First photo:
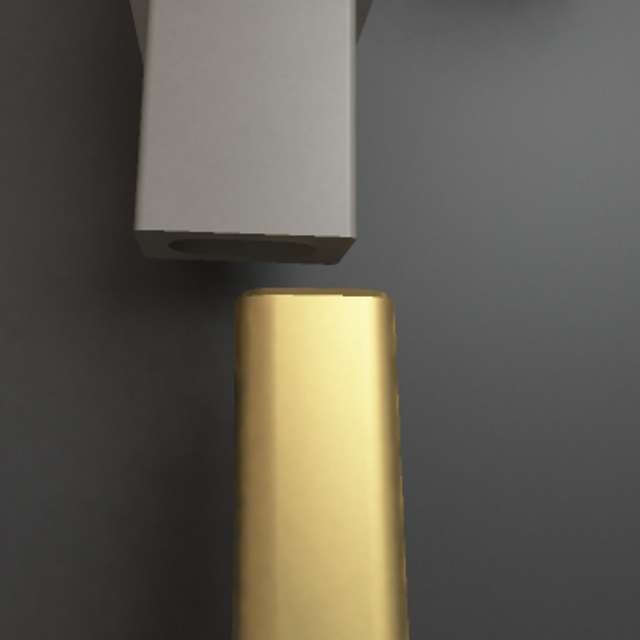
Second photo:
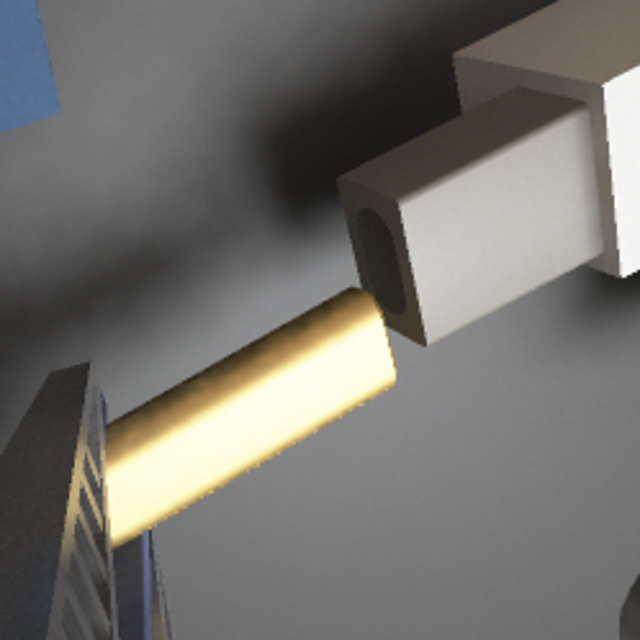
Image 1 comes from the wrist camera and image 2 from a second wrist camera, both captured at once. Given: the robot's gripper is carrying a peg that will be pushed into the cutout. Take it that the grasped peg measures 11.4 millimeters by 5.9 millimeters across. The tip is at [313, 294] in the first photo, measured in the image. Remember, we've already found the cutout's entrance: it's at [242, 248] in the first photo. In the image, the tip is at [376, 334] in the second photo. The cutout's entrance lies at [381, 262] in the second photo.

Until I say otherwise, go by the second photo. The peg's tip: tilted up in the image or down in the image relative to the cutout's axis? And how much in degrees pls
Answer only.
up, 2 degrees
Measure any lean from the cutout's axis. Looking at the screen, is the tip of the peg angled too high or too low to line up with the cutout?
Too high
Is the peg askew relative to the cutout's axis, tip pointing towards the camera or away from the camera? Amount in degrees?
away, 1 degree
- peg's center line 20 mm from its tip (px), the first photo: [318, 591]
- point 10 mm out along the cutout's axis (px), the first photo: [238, 379]
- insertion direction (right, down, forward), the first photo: [0.05, -0.97, 0.23]
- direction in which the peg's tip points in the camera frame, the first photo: [0.03, -0.97, 0.26]
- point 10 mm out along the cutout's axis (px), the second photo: [294, 308]
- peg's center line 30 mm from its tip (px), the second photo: [111, 486]
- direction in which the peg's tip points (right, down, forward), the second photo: [0.86, -0.49, 0.14]
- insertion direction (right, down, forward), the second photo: [0.88, -0.46, 0.13]
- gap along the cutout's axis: 0.4 cm
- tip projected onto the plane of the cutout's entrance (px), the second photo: [409, 317]
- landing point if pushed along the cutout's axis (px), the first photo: [314, 242]
